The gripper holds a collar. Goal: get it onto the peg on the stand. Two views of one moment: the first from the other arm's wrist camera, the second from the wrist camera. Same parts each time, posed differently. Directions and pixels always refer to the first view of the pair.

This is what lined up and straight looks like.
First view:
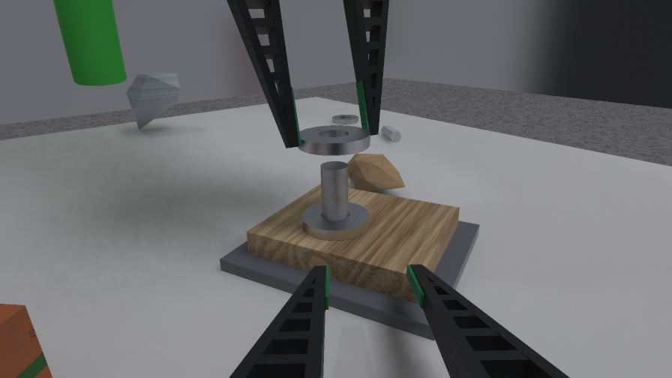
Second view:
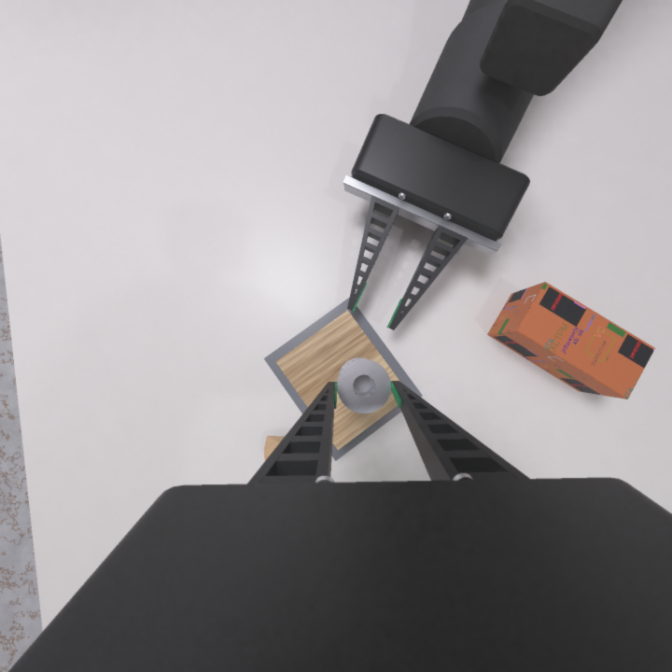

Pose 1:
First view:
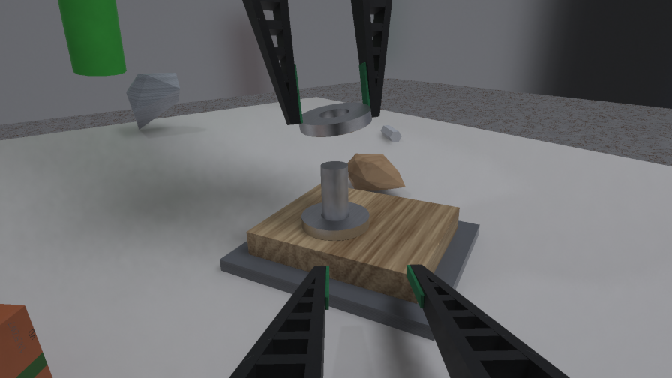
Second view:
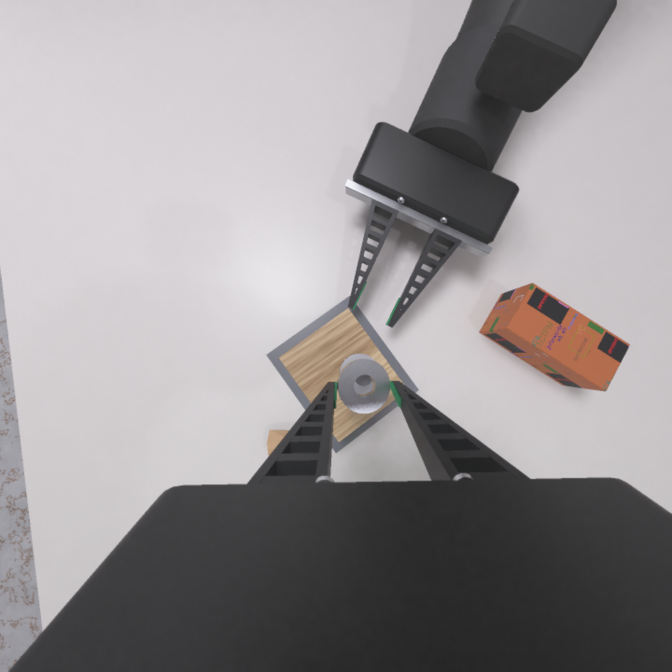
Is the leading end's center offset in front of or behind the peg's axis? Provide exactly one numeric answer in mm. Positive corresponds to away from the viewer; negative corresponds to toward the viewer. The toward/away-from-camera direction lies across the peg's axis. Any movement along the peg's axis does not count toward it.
4
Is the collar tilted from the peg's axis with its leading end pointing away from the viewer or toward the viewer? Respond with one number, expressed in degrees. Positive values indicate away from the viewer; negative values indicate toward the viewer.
4
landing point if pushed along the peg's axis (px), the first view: [336, 162]
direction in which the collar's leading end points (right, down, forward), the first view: [0.15, 0.89, 0.44]

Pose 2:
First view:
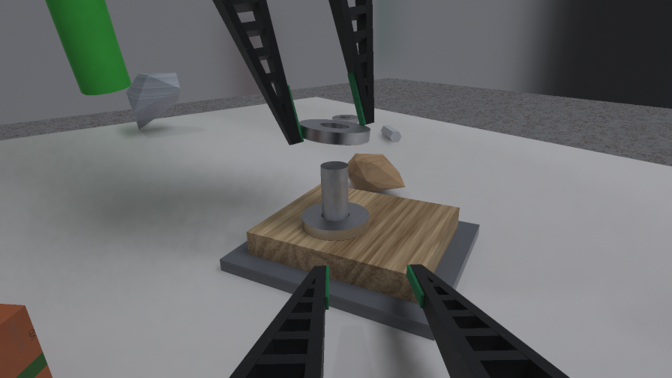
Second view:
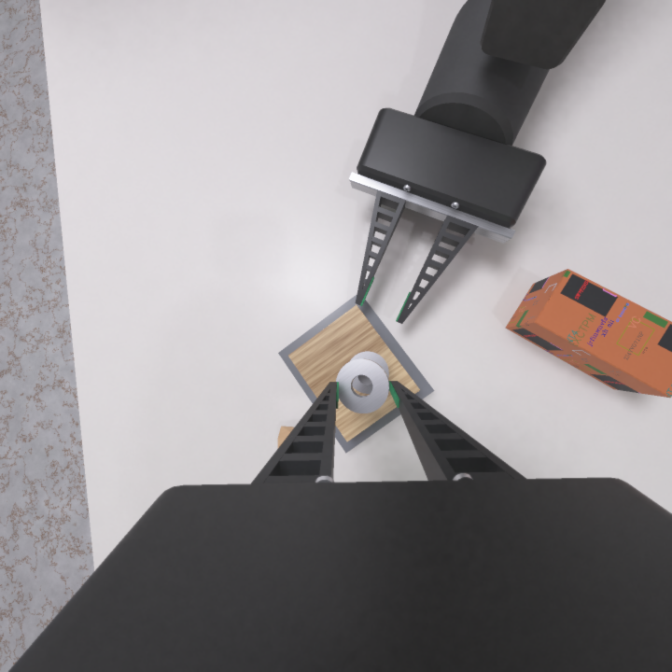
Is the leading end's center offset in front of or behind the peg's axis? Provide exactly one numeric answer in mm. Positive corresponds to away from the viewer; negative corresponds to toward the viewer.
5
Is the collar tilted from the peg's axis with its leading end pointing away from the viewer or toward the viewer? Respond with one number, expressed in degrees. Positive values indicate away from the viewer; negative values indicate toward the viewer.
-3
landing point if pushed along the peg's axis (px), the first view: [334, 161]
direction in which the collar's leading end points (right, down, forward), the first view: [-0.09, 0.94, 0.32]
